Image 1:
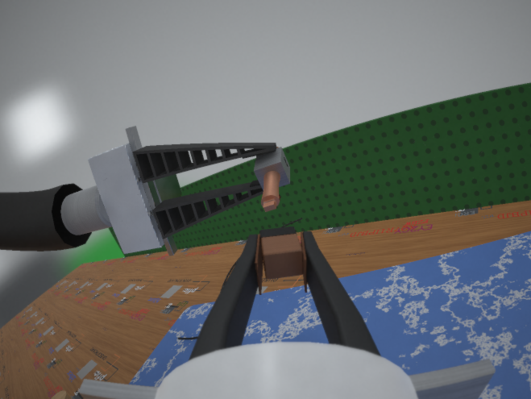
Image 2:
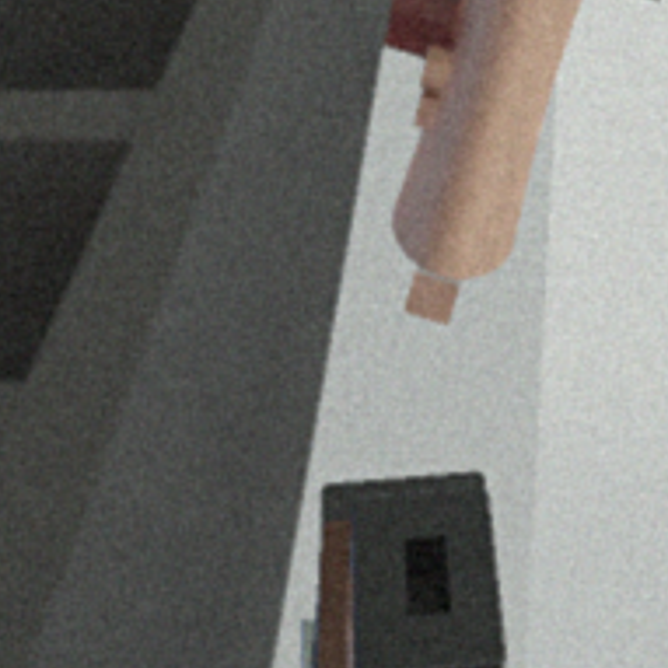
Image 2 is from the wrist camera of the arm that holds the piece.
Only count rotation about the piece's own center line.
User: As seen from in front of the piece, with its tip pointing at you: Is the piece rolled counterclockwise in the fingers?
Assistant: yes
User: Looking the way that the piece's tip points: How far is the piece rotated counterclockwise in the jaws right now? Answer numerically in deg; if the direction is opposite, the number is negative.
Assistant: -8
